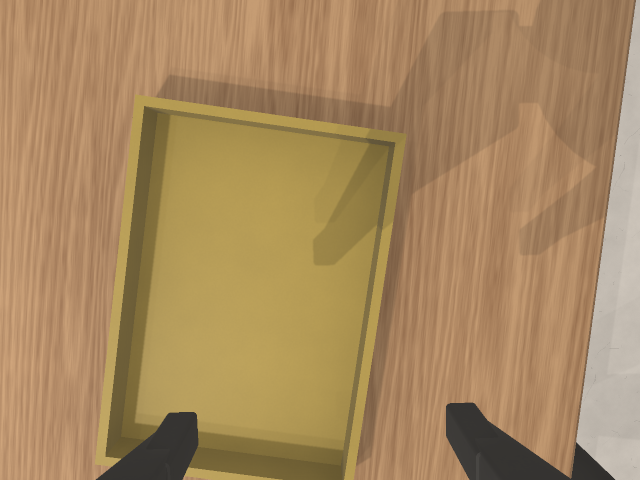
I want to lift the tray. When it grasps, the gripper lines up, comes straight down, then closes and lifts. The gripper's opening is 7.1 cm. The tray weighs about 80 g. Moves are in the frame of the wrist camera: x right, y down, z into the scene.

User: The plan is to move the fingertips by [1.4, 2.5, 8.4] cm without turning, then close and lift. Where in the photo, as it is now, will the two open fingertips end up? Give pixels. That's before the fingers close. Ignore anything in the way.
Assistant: [272, 418] and [432, 413]

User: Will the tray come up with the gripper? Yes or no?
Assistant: Yes
